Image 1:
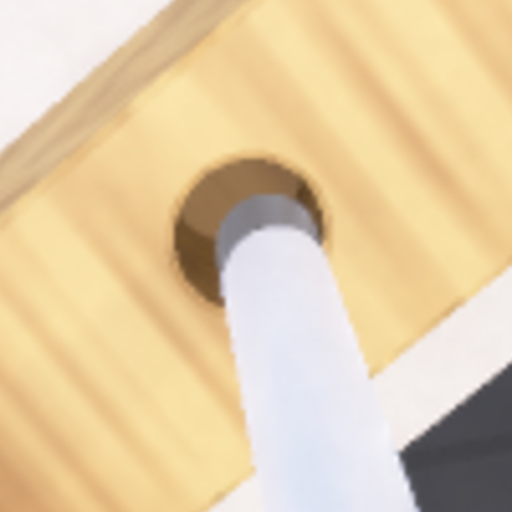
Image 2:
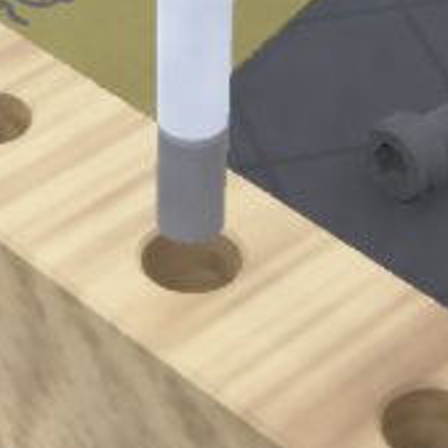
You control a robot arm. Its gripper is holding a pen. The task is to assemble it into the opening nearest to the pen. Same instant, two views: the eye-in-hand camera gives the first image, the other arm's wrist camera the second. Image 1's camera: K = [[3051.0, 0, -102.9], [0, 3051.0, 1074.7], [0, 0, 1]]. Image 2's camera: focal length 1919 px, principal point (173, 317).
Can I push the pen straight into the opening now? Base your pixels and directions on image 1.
Yes. It's lined up and straight, so slide it straight in.
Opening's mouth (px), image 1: (249, 237)
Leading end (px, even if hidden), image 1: (266, 242)
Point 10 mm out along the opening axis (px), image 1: (255, 262)
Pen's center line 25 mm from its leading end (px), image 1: (284, 312)
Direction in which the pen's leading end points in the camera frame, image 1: [0.06, -0.42, 0.90]
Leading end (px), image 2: (190, 228)
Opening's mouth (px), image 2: (191, 255)
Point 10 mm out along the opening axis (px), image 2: (193, 181)
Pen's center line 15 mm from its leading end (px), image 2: (192, 113)
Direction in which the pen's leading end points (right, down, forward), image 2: [-0.01, 0.73, 0.68]
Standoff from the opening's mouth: 2.9 mm
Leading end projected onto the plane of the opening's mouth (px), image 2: (190, 248)
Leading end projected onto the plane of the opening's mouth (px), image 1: (264, 235)
